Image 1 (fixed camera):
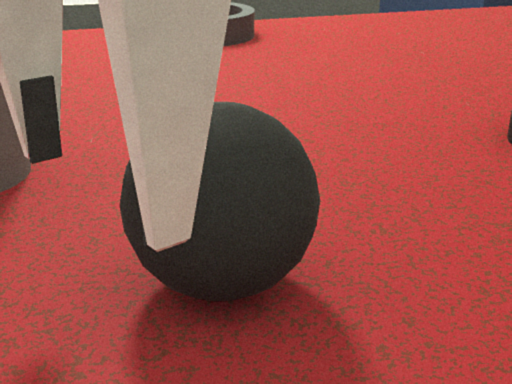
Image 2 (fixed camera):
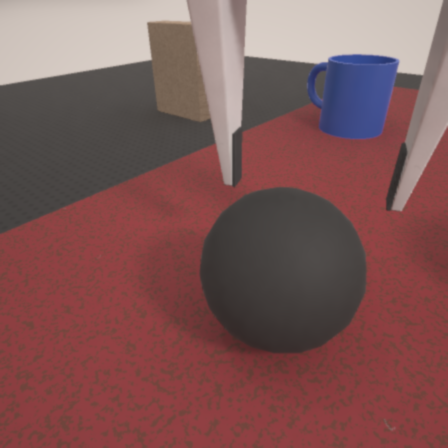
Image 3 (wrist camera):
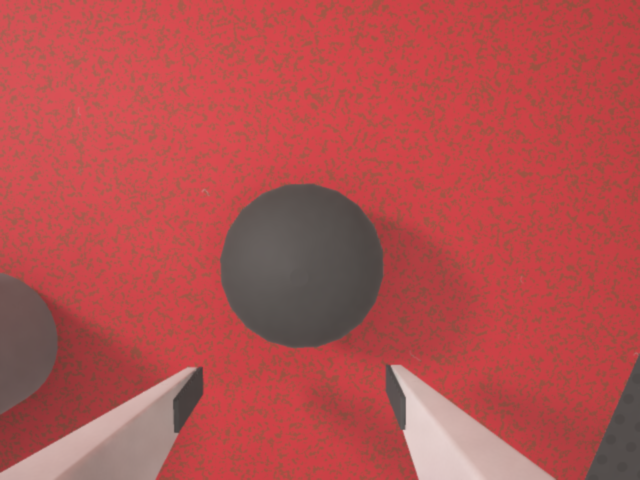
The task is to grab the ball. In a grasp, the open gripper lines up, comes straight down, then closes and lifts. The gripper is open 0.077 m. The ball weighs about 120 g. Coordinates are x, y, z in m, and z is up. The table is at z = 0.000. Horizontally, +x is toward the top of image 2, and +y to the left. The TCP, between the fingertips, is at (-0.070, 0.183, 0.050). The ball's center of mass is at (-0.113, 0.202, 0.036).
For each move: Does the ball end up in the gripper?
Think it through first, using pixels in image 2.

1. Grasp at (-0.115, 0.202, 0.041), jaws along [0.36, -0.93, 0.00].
Open fingertips: (199, 285) and (354, 241)
Their height above the table: 0.041 m
Way in: clear.
The fingers overlap it by 0.032 m from their tips.
Width at the pads: 0.071 m
Once gripped, the pads press on it about 10° from head-on.
Weight: about 120 g
Center of mass: (280, 267), 0.002 m horizontally from the middle of where it's gripped
The pads can hold that.
Answer: Yes
